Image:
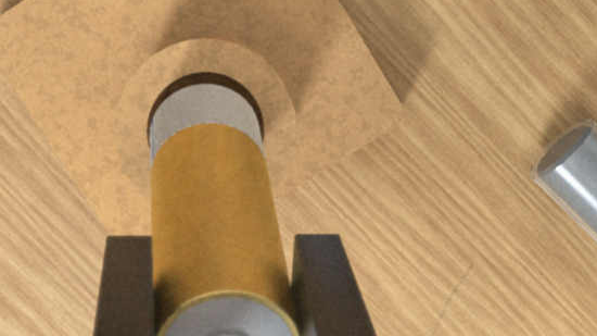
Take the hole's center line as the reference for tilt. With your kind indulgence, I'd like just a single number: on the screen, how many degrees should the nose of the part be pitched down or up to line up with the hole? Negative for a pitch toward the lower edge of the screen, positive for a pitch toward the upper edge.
-21°

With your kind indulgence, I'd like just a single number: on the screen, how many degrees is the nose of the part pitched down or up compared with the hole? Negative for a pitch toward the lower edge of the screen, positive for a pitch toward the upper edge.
+21°

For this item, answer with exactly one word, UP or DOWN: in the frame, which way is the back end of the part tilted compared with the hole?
DOWN

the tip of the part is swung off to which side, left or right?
left
